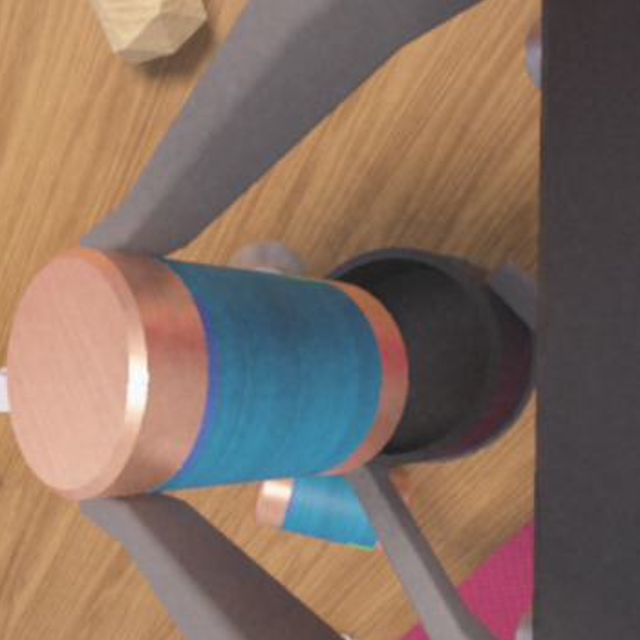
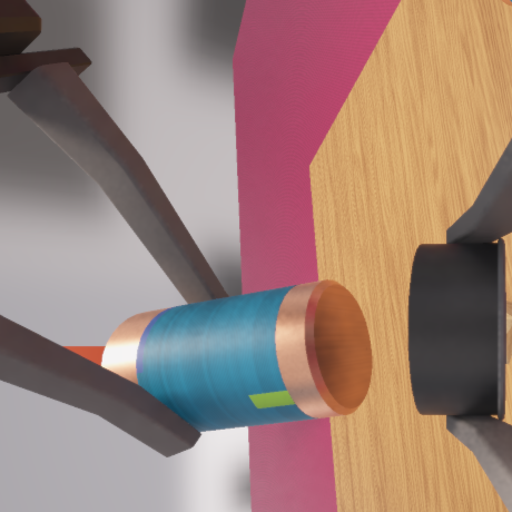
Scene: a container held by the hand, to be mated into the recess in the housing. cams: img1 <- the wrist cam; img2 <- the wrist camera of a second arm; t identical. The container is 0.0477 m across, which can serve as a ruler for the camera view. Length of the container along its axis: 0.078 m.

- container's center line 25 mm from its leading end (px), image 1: (255, 377)
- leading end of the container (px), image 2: (346, 346)
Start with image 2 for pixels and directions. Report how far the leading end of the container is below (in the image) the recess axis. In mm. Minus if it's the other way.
5.8
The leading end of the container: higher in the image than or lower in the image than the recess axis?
lower
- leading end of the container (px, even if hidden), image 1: (325, 378)
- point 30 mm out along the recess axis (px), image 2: (341, 329)
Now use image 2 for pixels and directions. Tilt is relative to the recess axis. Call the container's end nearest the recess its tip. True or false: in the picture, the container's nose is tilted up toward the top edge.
True
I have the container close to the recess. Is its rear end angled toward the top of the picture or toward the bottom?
Bottom
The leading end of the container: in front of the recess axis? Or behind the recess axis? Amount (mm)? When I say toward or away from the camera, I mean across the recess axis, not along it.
in front, 3.1 mm
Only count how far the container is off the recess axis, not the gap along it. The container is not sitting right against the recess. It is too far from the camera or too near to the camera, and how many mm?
Too near to the camera, by 3.1 mm.
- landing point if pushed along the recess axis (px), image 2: (422, 346)
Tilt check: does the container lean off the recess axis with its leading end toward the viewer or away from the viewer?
toward
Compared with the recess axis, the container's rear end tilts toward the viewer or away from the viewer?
away
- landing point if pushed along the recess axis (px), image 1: (372, 379)
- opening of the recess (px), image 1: (383, 357)
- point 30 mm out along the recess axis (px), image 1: (330, 353)
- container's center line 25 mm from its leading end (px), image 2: (282, 355)
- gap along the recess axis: 26.9 mm
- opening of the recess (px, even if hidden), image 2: (424, 329)
